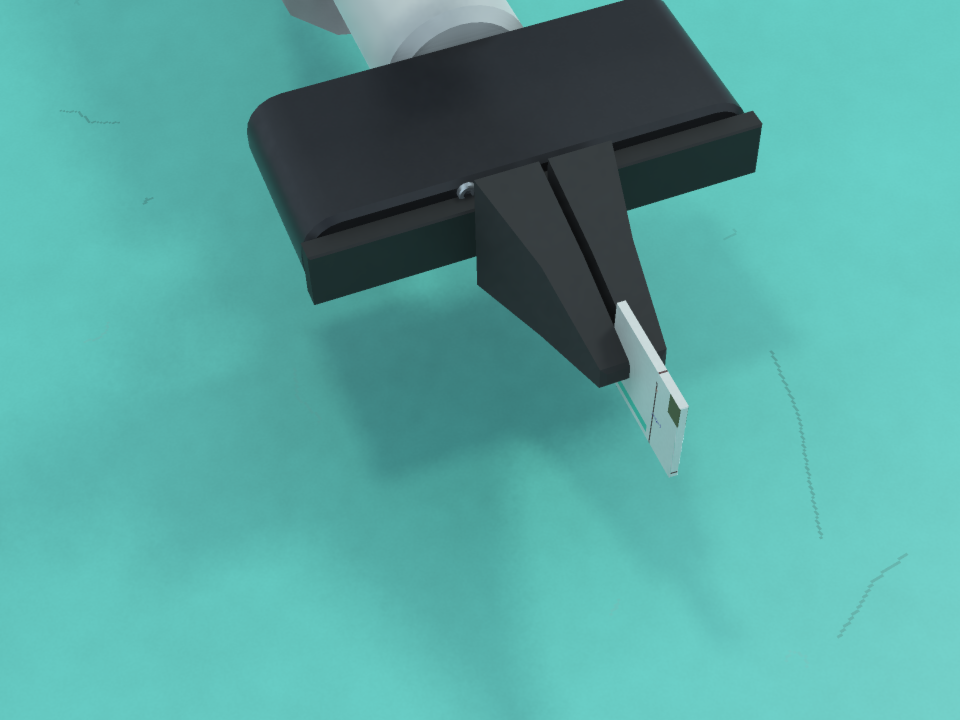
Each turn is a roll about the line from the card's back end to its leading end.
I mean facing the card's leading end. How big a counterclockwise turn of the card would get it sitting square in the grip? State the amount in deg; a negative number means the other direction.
+1.9
